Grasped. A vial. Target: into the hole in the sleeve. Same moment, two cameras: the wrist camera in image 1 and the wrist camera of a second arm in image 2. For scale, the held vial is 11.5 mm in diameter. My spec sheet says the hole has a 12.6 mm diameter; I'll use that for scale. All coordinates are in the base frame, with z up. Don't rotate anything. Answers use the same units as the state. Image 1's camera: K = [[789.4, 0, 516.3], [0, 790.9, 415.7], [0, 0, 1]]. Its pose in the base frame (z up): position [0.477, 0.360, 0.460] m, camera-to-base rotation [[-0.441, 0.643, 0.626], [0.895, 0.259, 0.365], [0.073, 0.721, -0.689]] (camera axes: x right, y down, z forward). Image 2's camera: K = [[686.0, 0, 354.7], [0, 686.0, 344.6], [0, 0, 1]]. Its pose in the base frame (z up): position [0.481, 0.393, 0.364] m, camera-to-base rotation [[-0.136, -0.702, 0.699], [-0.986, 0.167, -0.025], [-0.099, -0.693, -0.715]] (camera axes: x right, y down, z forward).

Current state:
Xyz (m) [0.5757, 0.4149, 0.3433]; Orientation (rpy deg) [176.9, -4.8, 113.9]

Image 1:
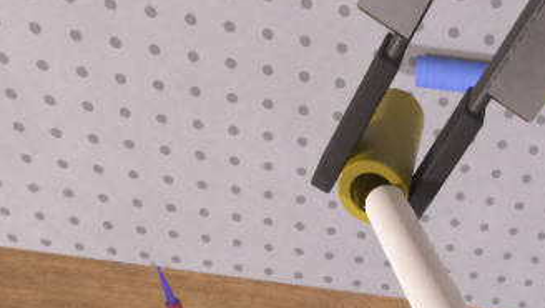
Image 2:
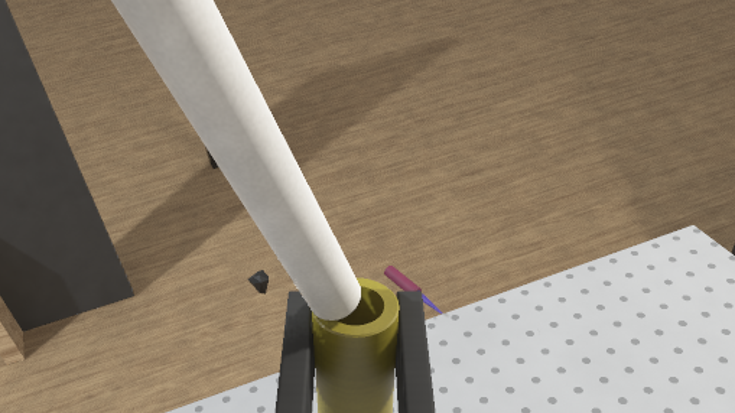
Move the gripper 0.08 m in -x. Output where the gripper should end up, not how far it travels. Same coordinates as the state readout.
[0.4957, 0.4149, 0.3433]

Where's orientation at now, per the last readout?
[176.9, -4.8, 113.9]
